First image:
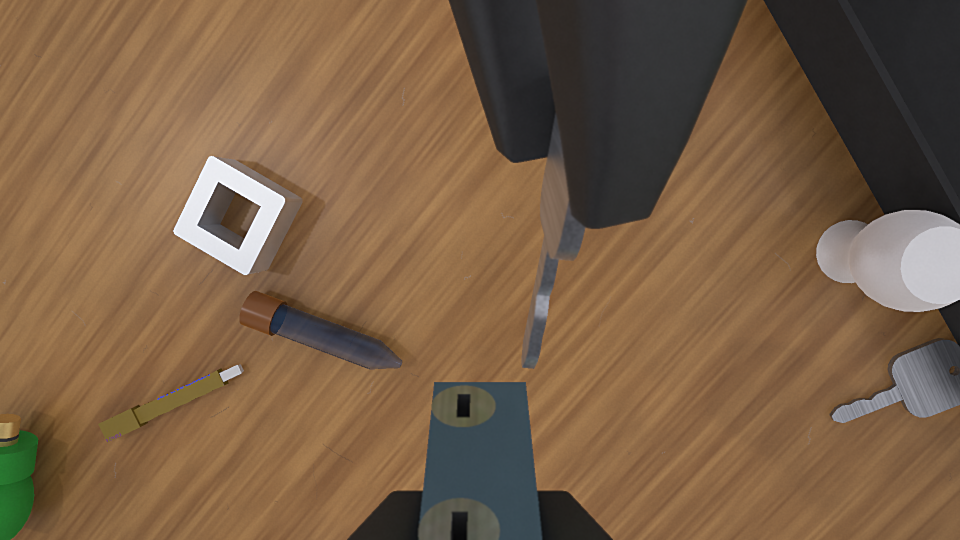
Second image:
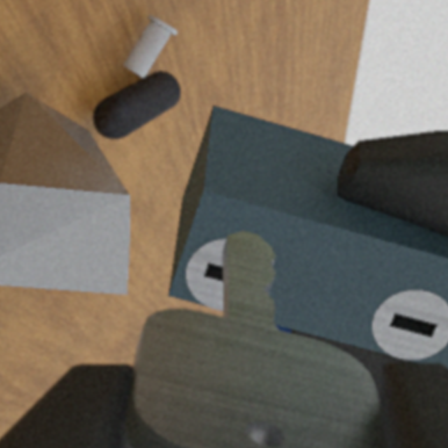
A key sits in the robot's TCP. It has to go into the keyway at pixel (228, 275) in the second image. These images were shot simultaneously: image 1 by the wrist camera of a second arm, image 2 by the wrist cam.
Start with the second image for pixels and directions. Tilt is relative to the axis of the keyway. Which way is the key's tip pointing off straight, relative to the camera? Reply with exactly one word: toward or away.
away

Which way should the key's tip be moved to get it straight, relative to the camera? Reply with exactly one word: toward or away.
toward

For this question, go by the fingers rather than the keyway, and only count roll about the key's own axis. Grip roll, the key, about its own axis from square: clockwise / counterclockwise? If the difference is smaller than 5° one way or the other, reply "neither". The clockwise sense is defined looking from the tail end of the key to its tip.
Clockwise

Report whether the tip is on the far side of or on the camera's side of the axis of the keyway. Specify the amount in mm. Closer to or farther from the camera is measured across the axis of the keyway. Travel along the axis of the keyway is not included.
Camera's side, 12.3 mm

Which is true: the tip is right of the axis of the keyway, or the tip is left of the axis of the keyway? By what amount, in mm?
Right, 2.7 mm

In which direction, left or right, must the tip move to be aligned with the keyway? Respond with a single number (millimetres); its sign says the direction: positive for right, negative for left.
-2.7

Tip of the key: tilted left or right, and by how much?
Left by 2°

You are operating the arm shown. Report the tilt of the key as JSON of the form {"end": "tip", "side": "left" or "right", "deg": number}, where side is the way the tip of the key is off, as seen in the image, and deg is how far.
{"end": "tip", "side": "left", "deg": 2}

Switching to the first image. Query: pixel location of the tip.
[527, 365]

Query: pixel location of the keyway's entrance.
[463, 405]

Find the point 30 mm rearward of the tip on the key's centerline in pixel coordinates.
[556, 224]

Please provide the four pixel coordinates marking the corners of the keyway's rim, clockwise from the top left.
[457, 394], [470, 394], [469, 417], [456, 417]

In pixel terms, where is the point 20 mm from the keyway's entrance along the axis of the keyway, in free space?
[462, 320]

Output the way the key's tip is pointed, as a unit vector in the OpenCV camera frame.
[-0.13, 0.88, 0.46]

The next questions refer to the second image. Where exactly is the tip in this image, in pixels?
[248, 240]

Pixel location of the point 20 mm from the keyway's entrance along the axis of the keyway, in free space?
[223, 358]

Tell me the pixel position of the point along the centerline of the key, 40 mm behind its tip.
[257, 398]

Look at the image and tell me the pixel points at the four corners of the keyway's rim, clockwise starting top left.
[208, 262], [253, 274], [248, 288], [203, 276]

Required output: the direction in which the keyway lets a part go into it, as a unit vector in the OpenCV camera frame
[-0.02, -0.34, 0.94]

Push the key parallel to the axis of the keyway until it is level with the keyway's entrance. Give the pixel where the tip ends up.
[249, 205]

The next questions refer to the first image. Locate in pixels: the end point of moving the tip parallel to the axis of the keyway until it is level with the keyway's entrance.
[525, 403]

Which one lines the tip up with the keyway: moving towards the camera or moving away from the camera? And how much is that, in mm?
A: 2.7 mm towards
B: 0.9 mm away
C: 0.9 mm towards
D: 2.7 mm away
C

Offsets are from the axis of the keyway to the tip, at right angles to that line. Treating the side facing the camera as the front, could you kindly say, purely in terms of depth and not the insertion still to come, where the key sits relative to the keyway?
Behind it

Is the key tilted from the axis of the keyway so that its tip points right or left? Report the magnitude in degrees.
Left, 8°

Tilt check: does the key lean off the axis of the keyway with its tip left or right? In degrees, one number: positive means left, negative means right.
+8
